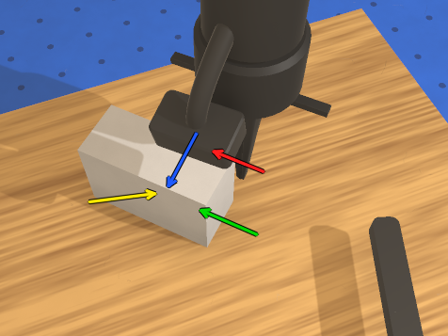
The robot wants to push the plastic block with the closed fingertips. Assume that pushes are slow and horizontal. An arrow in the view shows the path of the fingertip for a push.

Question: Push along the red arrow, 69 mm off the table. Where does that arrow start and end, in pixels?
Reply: From [263, 171] to [214, 151]

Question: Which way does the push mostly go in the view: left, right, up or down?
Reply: left

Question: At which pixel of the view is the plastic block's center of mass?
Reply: [159, 177]

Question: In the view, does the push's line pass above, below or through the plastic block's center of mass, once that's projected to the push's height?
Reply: Above it

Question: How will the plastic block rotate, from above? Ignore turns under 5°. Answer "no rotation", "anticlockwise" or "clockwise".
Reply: anticlockwise
